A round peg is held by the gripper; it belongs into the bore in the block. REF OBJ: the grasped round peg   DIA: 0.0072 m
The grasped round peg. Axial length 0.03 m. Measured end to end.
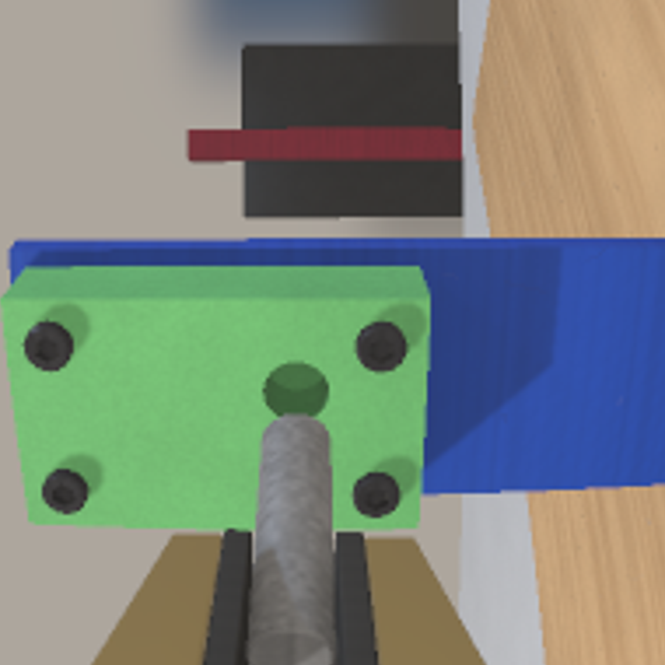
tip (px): [296, 440]
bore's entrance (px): [296, 392]
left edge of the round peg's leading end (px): [261, 439]
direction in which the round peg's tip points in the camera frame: [0.03, -0.45, 0.89]
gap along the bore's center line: 11.6 mm
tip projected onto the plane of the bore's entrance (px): [296, 392]
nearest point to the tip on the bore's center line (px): [295, 440]
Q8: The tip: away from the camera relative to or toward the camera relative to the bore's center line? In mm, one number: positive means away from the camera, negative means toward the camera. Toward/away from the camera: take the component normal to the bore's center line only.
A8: 0.0
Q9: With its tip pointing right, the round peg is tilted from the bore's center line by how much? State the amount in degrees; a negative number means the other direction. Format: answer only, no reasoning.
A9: 0
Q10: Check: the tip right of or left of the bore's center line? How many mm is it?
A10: 0.1 mm right
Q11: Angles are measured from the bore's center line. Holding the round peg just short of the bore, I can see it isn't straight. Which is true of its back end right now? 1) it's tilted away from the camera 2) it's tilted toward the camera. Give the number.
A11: 1
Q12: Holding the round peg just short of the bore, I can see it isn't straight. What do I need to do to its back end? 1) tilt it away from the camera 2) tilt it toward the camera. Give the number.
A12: 2
